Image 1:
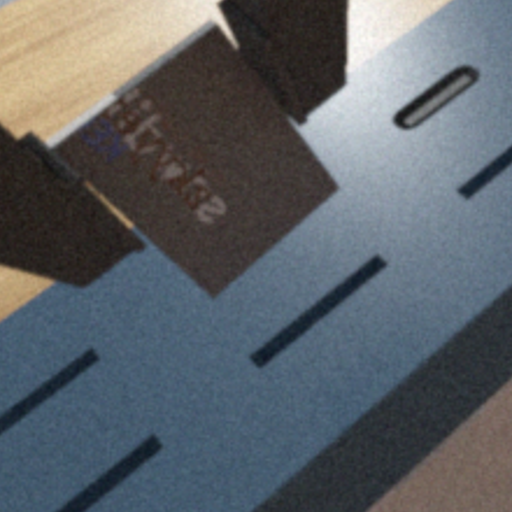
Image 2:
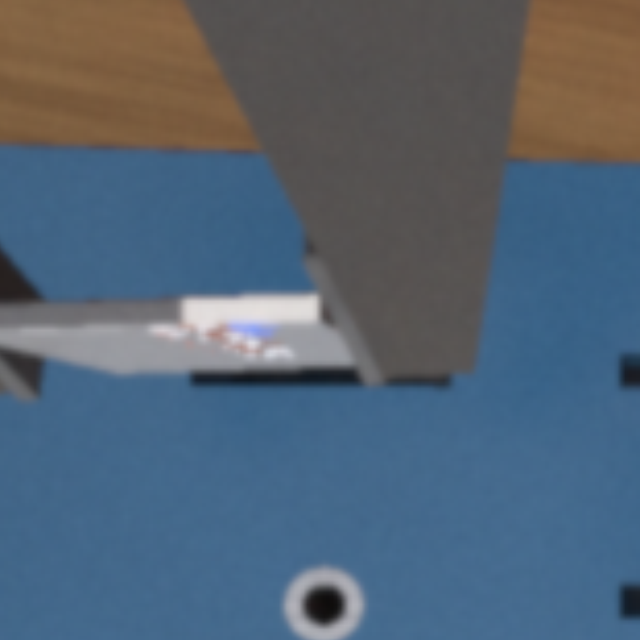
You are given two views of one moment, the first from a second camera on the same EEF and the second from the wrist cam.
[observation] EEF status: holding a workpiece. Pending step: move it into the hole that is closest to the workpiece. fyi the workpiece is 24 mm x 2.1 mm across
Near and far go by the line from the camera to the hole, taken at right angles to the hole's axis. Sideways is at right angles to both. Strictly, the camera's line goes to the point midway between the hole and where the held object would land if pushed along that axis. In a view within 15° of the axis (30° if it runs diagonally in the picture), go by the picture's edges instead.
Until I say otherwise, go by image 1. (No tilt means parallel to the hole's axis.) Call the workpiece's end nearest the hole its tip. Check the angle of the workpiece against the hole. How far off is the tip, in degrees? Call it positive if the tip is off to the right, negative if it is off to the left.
+2°
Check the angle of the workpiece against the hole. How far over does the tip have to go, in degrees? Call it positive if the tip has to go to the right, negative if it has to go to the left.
-2°
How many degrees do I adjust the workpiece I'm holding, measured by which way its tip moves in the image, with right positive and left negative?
-2°
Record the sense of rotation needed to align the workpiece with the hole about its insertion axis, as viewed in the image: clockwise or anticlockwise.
clockwise
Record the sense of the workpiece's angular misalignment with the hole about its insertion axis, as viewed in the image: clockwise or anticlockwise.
anticlockwise
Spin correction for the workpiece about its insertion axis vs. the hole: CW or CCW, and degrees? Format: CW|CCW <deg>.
CW 3
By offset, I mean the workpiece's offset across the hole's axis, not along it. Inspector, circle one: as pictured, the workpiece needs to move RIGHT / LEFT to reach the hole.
Left
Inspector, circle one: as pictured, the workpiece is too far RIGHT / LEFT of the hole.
Right
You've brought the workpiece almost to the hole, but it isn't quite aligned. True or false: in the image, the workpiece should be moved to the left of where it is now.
True
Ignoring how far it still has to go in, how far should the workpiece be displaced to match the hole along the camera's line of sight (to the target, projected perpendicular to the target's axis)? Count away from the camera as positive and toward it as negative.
-0.6 mm
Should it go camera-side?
Yes.
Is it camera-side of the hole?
No.
